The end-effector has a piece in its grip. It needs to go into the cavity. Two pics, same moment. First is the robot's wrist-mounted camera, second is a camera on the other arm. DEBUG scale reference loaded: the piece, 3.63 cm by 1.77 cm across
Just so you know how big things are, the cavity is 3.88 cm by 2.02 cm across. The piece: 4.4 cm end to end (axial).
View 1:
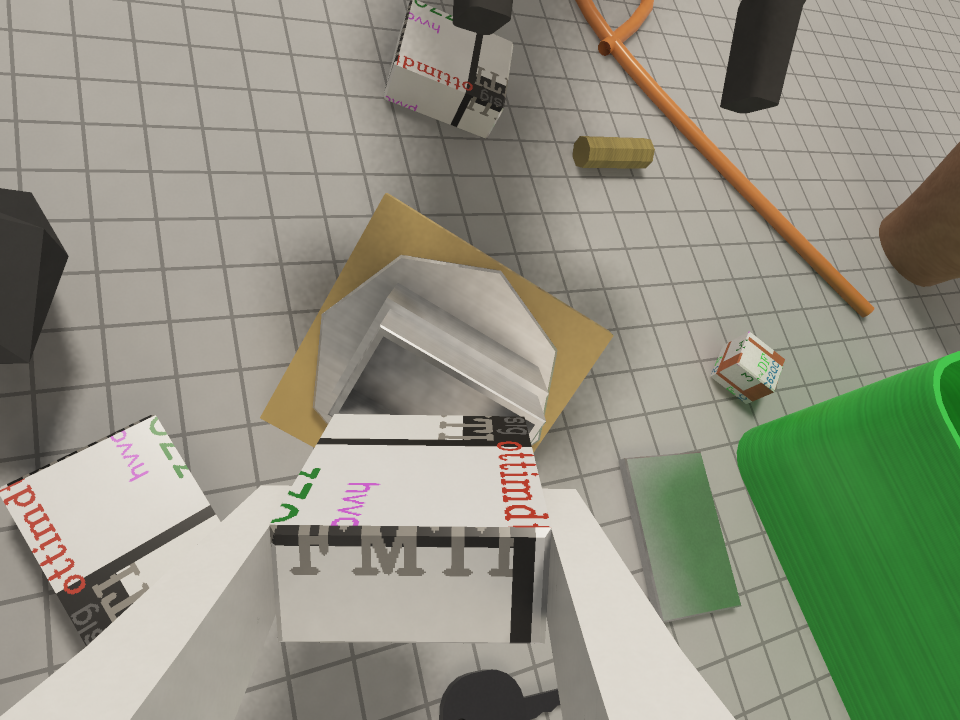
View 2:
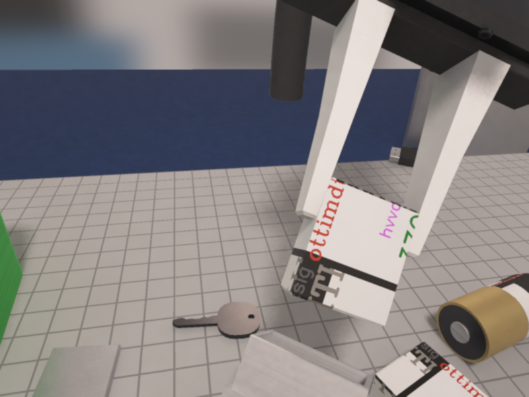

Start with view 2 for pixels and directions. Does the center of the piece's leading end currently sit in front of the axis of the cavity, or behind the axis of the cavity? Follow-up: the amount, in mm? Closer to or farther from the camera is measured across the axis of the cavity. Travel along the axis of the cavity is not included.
1.4 mm behind
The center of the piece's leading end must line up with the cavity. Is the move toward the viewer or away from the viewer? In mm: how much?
1.4 mm toward
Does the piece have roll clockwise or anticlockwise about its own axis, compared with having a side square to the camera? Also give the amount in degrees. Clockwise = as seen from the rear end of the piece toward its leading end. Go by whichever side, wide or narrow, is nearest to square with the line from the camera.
22.0° anticlockwise
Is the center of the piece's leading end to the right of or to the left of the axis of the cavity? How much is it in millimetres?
0.1 mm right
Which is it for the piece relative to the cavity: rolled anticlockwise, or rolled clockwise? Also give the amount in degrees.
30.5° anticlockwise
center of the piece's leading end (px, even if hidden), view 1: x=429, y=456
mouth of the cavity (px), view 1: x=437, y=418
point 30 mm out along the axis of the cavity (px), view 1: x=429, y=476
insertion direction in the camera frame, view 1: [-0.01, -0.27, 0.96]
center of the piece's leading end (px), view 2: x=329, y=306
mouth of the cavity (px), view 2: x=313, y=355
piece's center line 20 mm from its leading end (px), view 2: x=346, y=255
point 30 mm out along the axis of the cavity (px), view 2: x=339, y=275
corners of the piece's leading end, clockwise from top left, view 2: x=282, y=288, x=362, y=316, x=380, y=326, x=292, y=295
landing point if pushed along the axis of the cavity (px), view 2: x=313, y=354
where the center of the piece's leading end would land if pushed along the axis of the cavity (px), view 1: x=434, y=423
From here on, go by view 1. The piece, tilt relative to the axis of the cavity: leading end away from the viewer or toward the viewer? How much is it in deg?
0.0°
